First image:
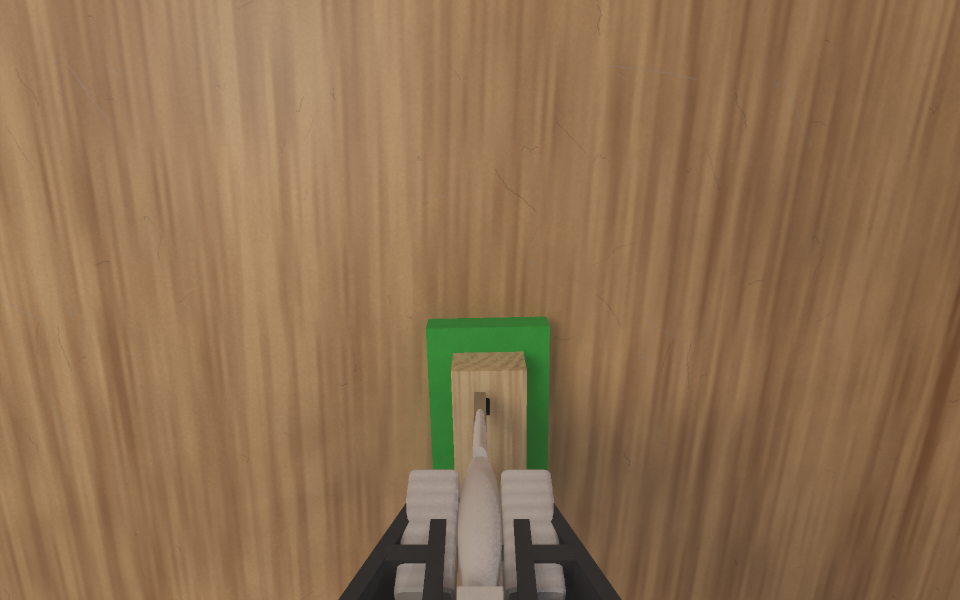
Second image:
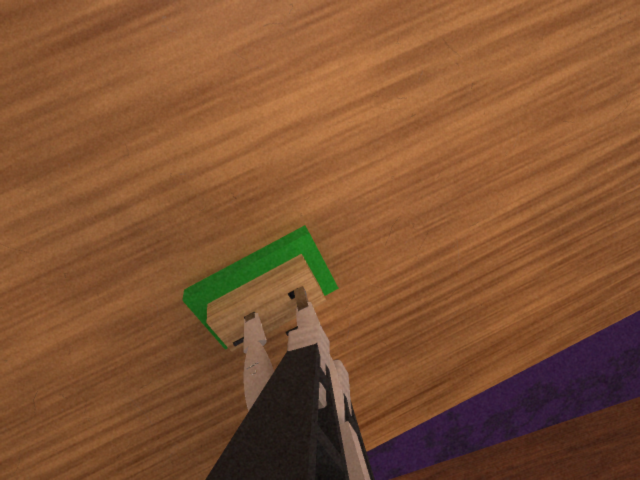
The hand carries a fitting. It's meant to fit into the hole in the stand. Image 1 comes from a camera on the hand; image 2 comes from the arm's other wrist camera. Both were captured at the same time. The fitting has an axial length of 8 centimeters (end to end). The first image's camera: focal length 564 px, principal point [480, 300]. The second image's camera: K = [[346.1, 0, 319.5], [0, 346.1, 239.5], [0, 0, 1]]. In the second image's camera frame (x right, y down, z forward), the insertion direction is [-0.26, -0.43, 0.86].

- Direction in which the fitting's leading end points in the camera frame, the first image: [0.00, -0.35, 0.94]
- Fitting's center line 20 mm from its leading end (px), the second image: [307, 324]
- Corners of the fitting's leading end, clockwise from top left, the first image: [474, 391], [485, 391], [485, 406], [474, 406]
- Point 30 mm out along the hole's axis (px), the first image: [483, 477]
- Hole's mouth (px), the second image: [294, 293]
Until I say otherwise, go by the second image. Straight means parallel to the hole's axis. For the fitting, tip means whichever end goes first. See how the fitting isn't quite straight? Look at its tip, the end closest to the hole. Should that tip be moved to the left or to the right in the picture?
Left
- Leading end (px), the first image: [480, 398]
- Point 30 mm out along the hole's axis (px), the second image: [312, 346]
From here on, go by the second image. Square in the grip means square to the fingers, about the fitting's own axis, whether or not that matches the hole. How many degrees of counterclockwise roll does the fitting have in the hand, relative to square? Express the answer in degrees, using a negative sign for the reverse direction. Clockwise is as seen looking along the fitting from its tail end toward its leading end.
0
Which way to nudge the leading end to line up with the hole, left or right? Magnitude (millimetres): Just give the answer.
Left, 2.3 mm
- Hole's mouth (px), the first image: [482, 406]
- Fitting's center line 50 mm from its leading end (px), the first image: [479, 554]
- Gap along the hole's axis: 0.5 mm
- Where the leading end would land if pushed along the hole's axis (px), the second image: [299, 289]
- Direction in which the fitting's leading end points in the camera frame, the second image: [-0.20, -0.46, 0.87]
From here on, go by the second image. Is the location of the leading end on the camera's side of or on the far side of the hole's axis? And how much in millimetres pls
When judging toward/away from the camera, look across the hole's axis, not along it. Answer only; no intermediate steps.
Camera's side, 1.0 mm
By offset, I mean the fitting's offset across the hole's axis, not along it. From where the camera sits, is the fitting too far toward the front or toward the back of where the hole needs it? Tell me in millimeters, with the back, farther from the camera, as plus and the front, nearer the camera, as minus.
-1.0 mm
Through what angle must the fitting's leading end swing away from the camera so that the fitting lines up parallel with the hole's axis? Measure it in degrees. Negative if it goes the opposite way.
1
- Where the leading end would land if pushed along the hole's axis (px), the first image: [480, 398]
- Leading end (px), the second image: [299, 290]
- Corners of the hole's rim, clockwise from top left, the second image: [287, 293], [297, 288], [301, 294], [291, 299]
